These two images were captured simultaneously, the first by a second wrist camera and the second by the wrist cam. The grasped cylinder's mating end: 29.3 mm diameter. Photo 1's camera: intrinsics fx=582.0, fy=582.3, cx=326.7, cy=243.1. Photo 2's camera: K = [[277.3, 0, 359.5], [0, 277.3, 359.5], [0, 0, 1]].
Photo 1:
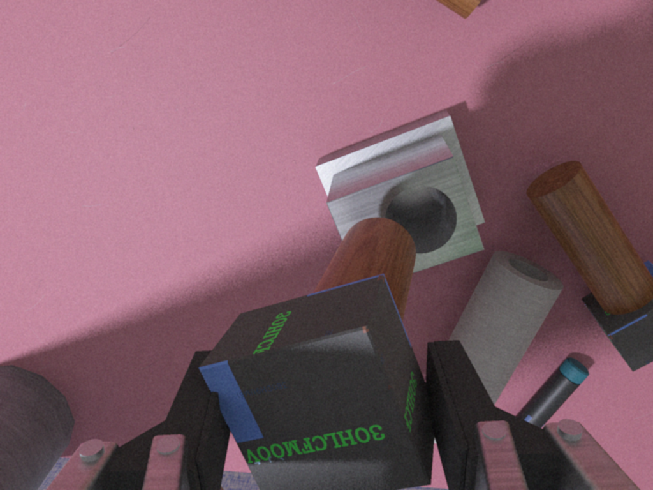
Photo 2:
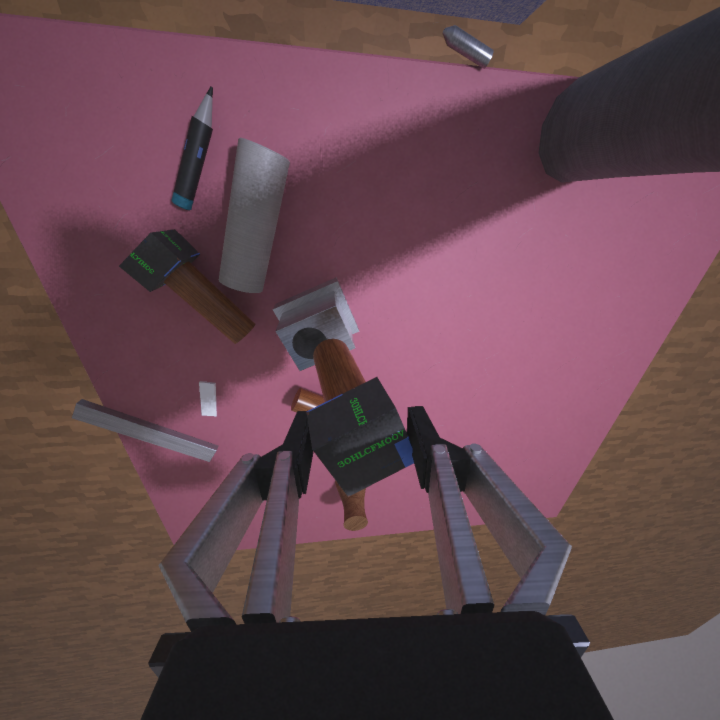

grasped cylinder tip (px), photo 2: (331, 355)
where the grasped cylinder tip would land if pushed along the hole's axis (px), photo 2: (330, 339)
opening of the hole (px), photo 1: (420, 220)

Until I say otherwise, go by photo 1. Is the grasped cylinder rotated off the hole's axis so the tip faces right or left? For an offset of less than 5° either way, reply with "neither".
right
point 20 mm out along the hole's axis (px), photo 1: (424, 236)
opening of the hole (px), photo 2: (309, 343)
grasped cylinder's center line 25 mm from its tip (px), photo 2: (337, 370)
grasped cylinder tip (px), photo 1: (378, 252)
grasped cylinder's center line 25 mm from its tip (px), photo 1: (368, 278)

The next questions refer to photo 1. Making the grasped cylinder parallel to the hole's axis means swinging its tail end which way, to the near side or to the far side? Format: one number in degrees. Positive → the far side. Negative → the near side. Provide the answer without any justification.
2

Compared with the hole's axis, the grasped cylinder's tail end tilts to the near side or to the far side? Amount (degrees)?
2° to the near side
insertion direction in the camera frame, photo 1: [0.07, -0.36, 0.93]
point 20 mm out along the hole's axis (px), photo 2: (309, 353)
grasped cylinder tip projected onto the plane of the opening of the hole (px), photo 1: (377, 226)
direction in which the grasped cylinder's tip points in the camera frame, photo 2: [-0.26, -0.47, 0.84]
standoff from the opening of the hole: 31.0 mm

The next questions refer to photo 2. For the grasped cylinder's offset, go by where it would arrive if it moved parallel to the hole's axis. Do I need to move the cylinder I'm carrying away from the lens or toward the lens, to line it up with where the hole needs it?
I need to move it away from the lens.

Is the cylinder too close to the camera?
Yes.
